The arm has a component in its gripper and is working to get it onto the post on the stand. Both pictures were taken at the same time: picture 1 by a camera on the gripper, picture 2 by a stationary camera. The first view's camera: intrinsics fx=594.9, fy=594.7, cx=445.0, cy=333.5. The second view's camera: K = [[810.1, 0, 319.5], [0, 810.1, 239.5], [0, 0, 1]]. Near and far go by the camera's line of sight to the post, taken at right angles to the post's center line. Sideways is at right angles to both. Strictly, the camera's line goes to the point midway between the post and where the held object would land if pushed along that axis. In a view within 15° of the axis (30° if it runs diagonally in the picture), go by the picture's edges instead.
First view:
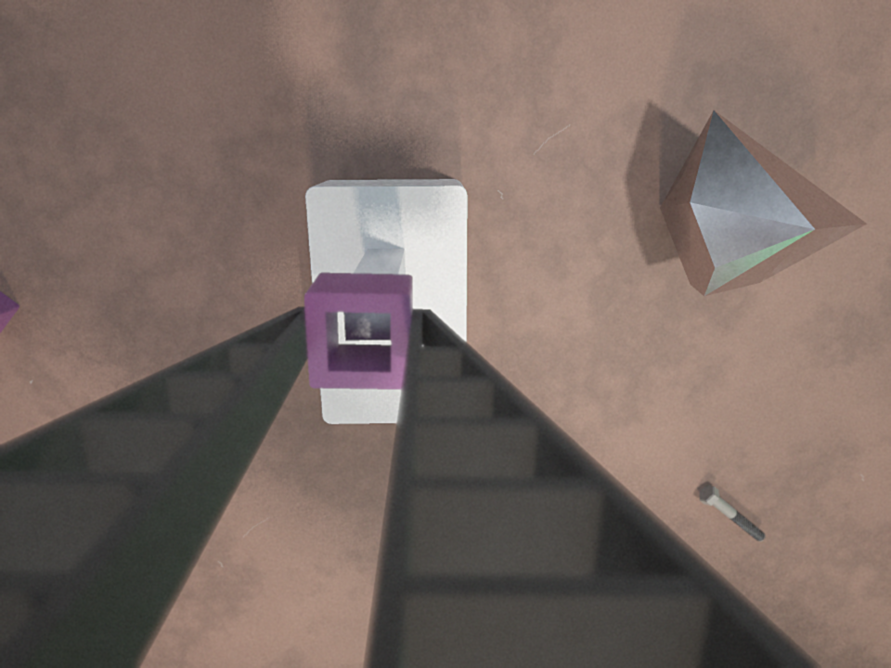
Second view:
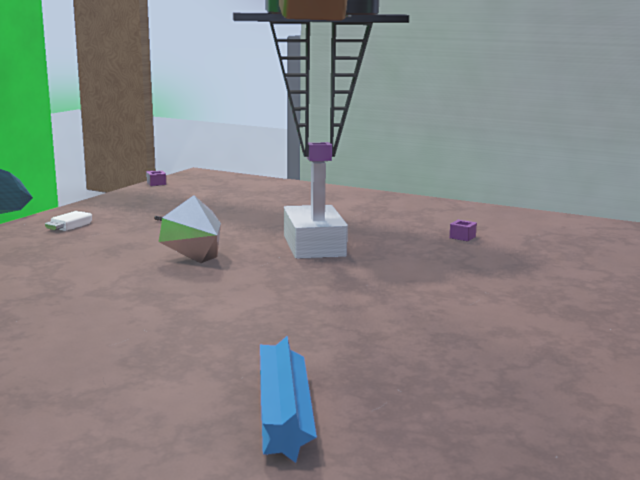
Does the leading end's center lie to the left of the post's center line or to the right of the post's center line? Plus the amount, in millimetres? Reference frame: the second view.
right, 0.4 mm
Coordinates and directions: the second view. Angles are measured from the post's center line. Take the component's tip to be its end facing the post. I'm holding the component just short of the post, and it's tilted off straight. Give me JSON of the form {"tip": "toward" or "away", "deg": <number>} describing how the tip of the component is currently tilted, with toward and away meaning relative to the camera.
{"tip": "toward", "deg": 3}
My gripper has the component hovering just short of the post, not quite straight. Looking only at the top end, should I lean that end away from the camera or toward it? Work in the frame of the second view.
Toward the camera.
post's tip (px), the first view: (369, 316)
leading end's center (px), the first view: (366, 317)
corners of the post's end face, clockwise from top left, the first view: (342, 291), (394, 291), (395, 340), (345, 340)
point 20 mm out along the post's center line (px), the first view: (356, 351)
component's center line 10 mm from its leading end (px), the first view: (360, 337)
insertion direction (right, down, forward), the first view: [-0.02, -0.31, 0.95]
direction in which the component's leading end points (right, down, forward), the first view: [-0.02, -0.36, 0.93]
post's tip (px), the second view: (318, 162)
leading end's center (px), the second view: (319, 159)
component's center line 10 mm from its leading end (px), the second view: (319, 147)
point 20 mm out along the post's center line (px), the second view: (318, 136)
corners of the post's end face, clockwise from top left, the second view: (311, 160), (323, 160), (325, 163), (313, 163)
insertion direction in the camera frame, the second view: [-0.01, 0.96, 0.29]
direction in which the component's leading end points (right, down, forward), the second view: [-0.01, 0.97, 0.23]
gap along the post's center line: 1.8 mm
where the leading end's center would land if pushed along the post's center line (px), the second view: (319, 162)
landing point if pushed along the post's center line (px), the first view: (367, 314)
